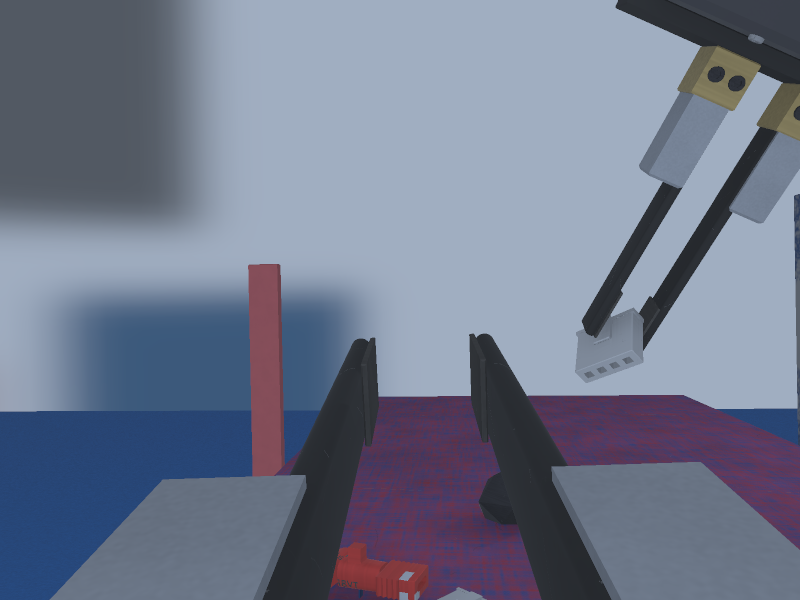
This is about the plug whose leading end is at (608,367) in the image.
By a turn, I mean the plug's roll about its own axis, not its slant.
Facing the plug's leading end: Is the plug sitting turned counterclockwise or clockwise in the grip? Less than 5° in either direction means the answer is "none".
Clockwise
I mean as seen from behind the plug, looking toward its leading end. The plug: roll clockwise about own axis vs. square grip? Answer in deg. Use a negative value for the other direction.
-26
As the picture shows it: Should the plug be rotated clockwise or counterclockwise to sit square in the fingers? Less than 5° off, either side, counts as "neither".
Counterclockwise
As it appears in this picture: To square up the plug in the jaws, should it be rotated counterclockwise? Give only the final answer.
Yes
